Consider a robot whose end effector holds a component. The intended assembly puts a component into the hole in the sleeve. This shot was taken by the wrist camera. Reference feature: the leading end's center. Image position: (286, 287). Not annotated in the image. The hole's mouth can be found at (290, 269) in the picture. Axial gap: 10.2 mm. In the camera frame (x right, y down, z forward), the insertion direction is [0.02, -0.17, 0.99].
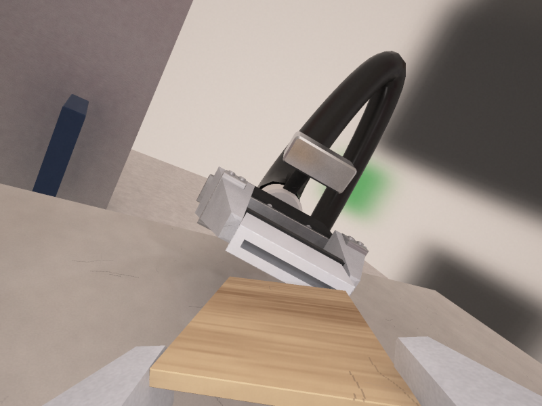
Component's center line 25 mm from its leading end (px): (285, 306)
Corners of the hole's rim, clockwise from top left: (244, 239), (340, 291), (335, 298), (240, 247)
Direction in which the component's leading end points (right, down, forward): [0.07, 0.00, 1.00]
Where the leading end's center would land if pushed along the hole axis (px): (285, 278)
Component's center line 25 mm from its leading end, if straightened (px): (288, 317)
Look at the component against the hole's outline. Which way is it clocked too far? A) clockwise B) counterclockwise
B
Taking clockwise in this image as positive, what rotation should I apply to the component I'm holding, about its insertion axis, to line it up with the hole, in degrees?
+24°
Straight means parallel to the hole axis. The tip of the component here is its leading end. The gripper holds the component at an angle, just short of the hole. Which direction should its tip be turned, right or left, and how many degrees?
Left, 2 degrees
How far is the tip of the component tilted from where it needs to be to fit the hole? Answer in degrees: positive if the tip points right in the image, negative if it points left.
+2°
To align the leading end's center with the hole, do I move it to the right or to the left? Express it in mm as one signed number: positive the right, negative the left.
2.7
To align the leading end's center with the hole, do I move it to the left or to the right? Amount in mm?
Right, 2.7 mm
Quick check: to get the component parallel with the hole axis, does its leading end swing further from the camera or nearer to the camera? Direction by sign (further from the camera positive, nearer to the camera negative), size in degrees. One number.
-10
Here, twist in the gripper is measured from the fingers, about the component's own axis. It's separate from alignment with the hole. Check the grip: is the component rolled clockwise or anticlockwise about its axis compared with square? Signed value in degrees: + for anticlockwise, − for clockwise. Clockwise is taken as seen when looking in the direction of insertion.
-8
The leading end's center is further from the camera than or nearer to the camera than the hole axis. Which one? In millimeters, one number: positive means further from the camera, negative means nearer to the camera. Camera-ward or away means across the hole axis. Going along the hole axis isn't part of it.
4.3
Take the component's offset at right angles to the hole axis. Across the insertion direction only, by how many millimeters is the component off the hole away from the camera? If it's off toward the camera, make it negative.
+4.3 mm
